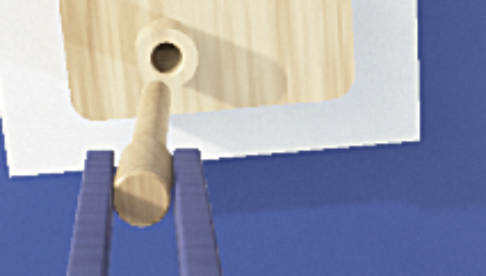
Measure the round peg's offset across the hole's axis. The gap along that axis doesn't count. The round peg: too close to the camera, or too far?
Too far
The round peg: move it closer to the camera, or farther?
Closer
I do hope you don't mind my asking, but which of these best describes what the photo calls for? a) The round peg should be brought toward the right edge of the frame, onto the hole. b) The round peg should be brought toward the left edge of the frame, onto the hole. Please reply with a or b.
a
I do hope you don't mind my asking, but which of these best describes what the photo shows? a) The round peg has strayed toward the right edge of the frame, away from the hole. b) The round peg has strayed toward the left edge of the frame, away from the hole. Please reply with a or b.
b
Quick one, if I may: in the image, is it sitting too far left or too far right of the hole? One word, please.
left
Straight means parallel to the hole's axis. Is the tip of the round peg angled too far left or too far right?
Too far right
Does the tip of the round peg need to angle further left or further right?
Further left
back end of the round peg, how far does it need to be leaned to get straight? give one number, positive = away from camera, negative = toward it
+2.1°
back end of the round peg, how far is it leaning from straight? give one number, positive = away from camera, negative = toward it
-2.1°
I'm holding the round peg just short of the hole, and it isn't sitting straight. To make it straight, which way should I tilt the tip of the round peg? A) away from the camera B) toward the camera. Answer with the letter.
B
